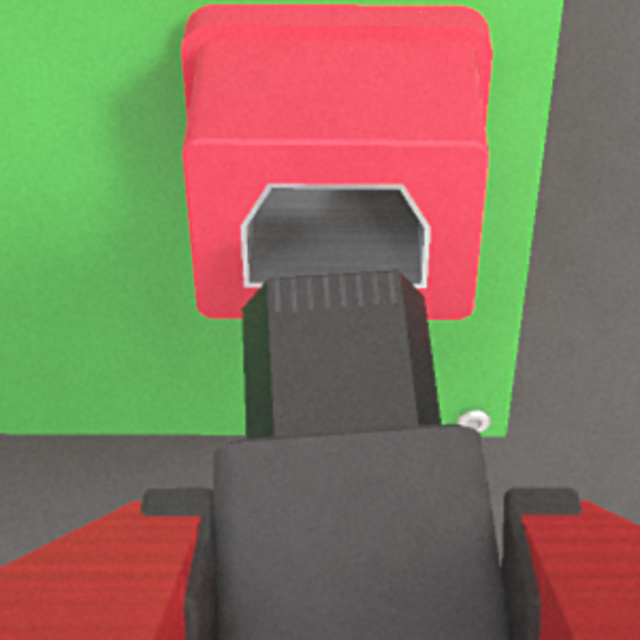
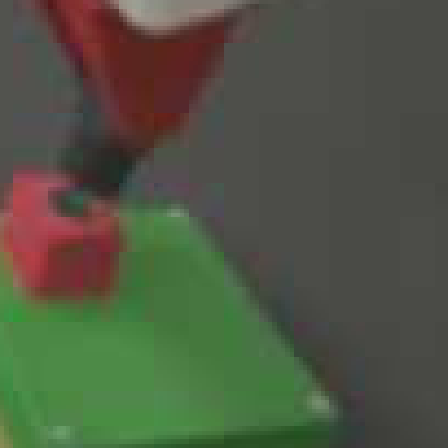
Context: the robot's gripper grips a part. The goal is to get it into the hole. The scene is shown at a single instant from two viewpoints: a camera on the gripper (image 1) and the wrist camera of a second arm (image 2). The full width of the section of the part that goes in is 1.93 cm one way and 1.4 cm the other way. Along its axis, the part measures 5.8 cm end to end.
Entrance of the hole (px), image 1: (335, 237)
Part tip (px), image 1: (333, 306)
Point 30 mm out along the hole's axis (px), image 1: (332, 460)
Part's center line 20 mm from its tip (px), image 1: (348, 488)
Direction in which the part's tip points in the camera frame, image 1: [-0.08, -0.80, 0.60]
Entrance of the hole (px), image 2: (70, 204)
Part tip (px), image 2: (83, 181)
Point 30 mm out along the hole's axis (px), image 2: (96, 124)
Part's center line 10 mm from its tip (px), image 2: (98, 154)
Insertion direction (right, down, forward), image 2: [-0.23, 0.85, 0.48]
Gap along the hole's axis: 8.9 mm
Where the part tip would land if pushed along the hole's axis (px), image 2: (76, 204)
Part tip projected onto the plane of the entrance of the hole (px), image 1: (334, 248)

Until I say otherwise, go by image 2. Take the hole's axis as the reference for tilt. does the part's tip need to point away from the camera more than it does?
yes

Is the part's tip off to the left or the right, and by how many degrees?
The left, 10°

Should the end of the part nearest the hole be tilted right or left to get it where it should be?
right

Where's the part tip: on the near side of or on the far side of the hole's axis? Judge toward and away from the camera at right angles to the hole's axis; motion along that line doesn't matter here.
Far side

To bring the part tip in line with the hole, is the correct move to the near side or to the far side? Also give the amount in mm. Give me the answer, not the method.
Near side, 0.8 mm

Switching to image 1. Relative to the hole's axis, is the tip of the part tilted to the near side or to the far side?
Near side
